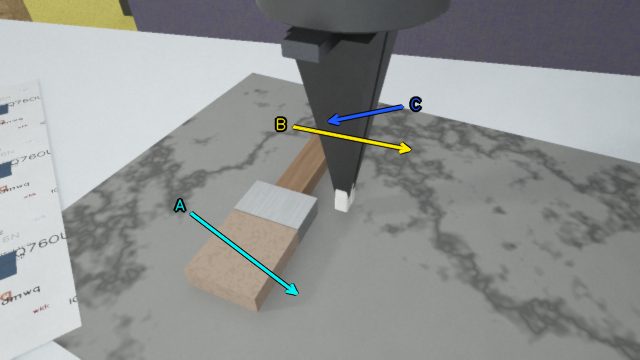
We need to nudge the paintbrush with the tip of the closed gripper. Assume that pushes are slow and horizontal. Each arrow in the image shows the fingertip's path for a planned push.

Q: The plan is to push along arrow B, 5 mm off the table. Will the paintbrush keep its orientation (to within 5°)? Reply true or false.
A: false
